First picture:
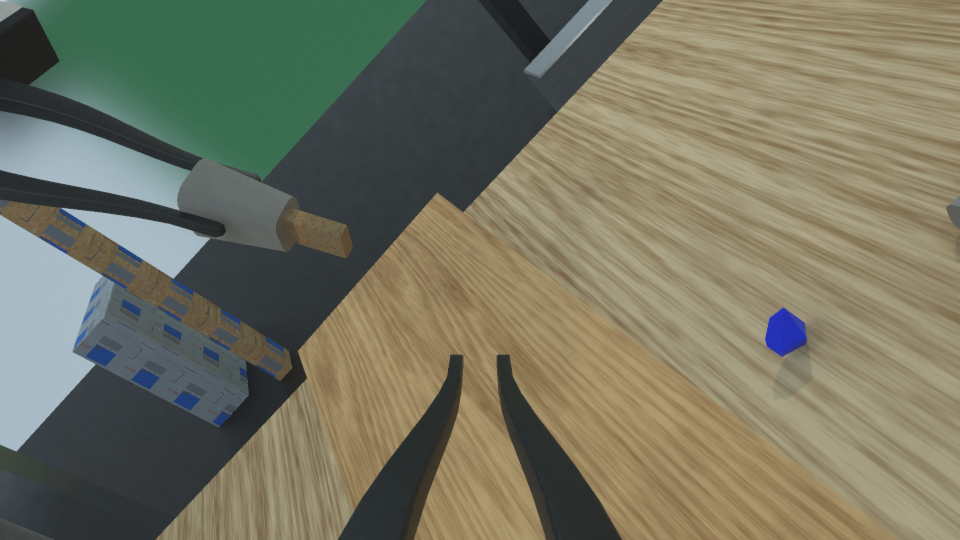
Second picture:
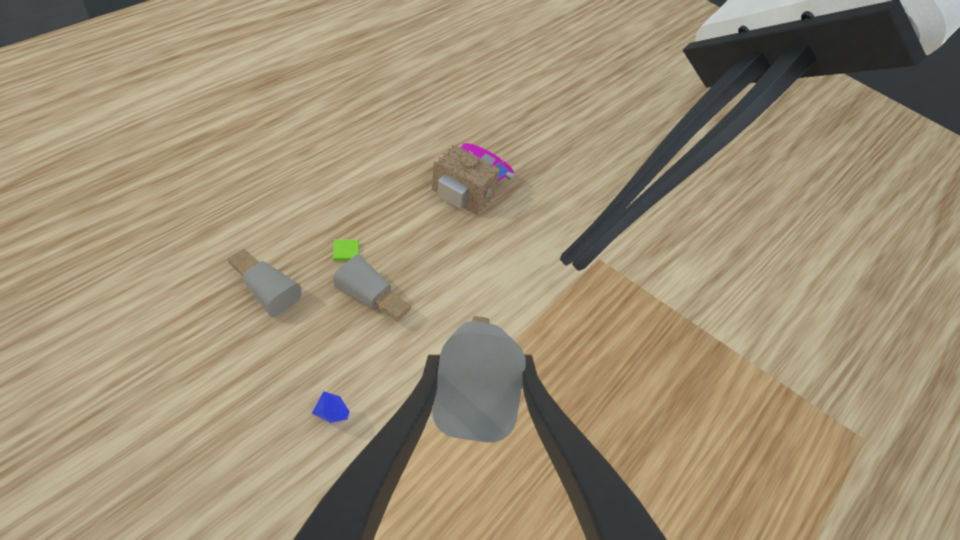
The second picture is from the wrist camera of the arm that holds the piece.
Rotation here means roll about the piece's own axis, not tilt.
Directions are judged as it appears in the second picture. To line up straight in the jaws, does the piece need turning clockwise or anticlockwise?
anticlockwise
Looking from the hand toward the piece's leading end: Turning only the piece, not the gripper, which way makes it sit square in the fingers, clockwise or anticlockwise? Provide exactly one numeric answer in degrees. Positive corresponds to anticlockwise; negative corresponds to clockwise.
9
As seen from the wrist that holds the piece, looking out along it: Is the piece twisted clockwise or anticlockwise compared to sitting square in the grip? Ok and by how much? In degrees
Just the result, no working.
clockwise, 9°
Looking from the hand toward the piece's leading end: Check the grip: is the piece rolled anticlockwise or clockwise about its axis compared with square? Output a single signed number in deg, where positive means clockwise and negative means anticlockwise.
9
